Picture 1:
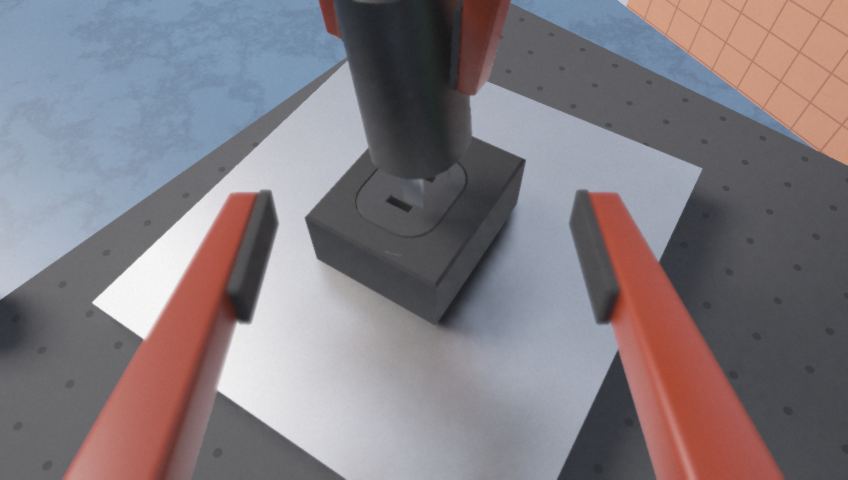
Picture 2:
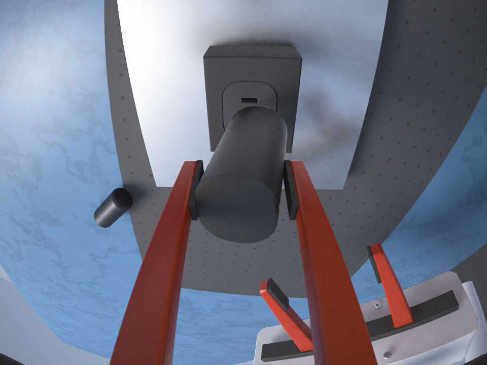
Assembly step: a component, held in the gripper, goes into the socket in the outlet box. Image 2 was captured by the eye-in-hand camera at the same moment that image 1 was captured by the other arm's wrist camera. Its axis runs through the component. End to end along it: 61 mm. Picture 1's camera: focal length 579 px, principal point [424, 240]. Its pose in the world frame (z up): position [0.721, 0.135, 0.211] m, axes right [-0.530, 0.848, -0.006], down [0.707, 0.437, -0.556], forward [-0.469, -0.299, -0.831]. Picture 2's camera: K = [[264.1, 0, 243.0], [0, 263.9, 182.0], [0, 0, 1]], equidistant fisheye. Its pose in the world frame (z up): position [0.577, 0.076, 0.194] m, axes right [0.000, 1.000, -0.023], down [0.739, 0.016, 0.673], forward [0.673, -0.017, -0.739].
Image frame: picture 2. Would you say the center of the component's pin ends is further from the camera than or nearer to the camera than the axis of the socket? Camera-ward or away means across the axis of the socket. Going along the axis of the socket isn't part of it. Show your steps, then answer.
Picture 2: tip at [262, 119], socket at [249, 112]
Picture 1: tip at [428, 189], socket at [412, 188]
Let g be the gap along the axis, d the offset away from picture 2's camera, and s the offset to the right in picture 2
s ≈ 6.0 mm
In picture 2 it looks 3.2 mm out along the axis: 0.46 g + 0.89 d - 0.05 s = 3.2
In picture 1 it looks -0.3 mm out along the axis: 0.63 g - 0.67 d - 0.4 s = -0.3
Solving: g = 4.8 mm, d = 1.4 mm
Answer: further
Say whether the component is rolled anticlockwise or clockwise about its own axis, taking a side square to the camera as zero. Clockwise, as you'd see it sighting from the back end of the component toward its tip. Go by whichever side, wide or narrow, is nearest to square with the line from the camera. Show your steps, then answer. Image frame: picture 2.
Across its tip, its midline runs from [256, 119] to [269, 120]
Square to the camera, that would run from [256, 117] to [269, 121]
So it's rolled about 12° anticlockwise
Answer: anticlockwise
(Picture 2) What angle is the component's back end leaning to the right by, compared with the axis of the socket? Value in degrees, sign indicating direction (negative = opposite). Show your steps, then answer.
Tip at [262, 119]
50 mm back along its center line: [242, 188]
If it were straight, that would be at [268, 197]
The difference has a component of 25.2 px to the left
At about 3.21 px/mm, that's 25.2 / 3.21 = 7.9 mm
Its back end leans asin(7.9 / 50) = 9° that way, so its tip points to the right
Answer: -9
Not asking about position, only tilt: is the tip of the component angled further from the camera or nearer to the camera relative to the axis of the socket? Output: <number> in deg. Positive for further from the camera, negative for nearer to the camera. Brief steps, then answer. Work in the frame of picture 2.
If it were straight, the component would be seen about 29° from end-on
It's seen about 26° from end-on
Its back end leans 29 - 26 = 3° nearer to the camera, so its tip points further from the camera
Answer: +3
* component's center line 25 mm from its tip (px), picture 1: [417, 115]
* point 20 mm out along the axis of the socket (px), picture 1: [410, 140]
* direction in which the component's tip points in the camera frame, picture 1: [0.11, 0.66, 0.75]
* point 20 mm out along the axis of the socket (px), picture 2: [249, 134]
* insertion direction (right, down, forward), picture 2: [0.02, -0.67, 0.74]
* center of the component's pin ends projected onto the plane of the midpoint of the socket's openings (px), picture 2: [262, 114]
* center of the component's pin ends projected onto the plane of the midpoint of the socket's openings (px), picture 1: [428, 200]
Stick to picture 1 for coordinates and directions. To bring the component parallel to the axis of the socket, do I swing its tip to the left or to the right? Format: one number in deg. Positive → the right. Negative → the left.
-6
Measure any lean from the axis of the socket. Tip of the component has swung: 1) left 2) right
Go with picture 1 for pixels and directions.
2
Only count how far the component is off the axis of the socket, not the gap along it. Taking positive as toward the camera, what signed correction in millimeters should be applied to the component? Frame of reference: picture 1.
-4.2 mm
